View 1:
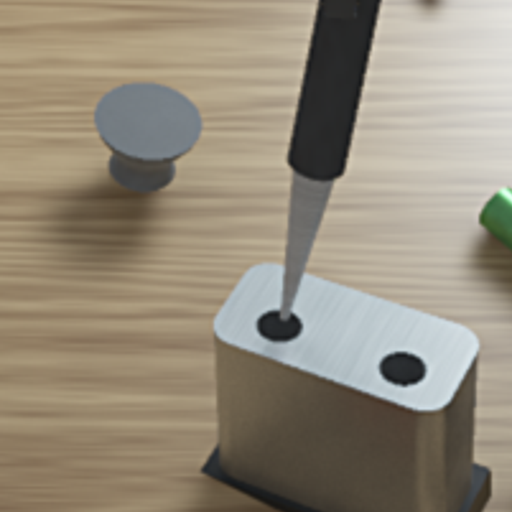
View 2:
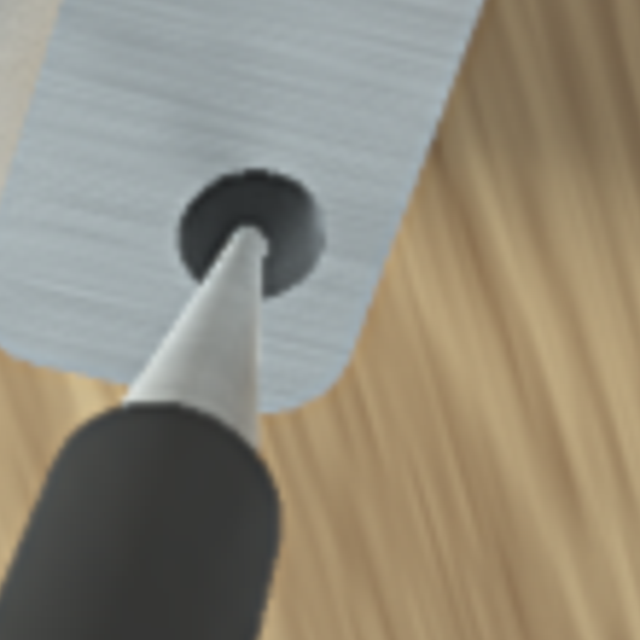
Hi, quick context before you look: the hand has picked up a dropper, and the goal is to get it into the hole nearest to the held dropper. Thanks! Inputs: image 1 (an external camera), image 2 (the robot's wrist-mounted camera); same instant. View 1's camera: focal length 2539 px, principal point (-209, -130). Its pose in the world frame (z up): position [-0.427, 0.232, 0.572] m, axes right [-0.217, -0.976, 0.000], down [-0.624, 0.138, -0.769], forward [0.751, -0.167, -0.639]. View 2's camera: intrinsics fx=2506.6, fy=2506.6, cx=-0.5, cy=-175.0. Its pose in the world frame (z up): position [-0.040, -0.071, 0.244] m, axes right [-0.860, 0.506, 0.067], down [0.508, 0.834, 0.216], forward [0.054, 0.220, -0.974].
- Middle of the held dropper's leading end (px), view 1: (284, 317)
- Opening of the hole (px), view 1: (279, 326)
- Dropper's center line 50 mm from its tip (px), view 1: (318, 153)
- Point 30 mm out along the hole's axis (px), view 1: (277, 242)
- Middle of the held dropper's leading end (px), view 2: (249, 239)
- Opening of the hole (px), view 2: (251, 235)
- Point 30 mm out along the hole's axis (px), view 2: (304, 452)
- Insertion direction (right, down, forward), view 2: [-0.03, -0.35, 0.94]
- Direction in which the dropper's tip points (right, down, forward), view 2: [0.21, -0.20, 0.96]
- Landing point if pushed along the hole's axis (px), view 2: (245, 222)
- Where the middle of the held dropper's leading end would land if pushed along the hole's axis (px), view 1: (284, 325)

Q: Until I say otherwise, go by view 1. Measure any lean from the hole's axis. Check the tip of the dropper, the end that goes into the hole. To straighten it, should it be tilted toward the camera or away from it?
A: Away from it

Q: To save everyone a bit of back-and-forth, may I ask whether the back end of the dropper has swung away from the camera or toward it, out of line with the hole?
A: Away

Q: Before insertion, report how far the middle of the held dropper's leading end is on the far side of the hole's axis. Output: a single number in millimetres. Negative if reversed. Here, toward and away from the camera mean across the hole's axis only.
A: +0.4

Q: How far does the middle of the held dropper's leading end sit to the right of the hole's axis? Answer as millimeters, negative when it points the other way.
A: +1.3

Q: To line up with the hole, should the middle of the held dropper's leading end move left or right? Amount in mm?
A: Left, 1.3 mm

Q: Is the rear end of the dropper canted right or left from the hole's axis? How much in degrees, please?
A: Right, 10.5 degrees

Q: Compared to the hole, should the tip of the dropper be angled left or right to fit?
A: Right.
